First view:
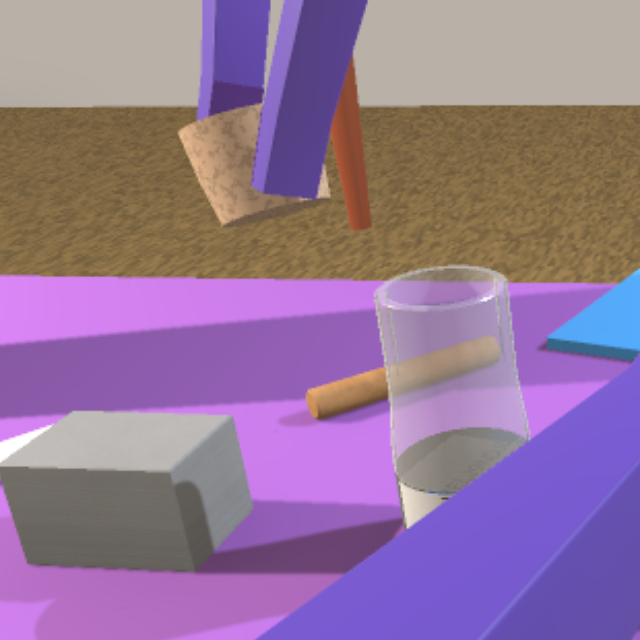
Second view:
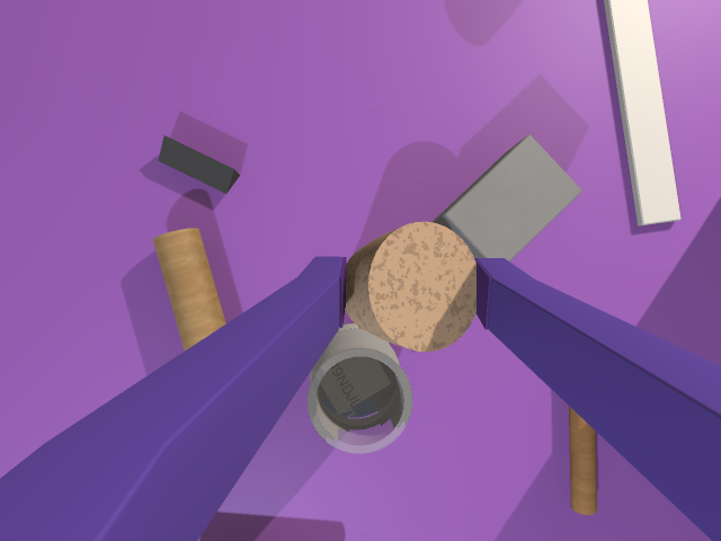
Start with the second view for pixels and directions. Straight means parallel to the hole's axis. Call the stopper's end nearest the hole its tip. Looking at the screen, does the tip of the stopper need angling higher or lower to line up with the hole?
Higher
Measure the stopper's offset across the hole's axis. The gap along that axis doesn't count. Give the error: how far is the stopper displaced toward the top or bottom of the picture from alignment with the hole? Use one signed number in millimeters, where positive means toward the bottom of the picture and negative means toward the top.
-38.7 mm
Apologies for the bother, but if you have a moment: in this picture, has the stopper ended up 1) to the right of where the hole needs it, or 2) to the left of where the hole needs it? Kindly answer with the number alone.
1
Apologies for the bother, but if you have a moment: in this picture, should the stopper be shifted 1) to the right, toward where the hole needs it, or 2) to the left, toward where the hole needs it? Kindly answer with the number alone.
2
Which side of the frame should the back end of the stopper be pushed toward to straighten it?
Left
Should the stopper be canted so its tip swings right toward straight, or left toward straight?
Right
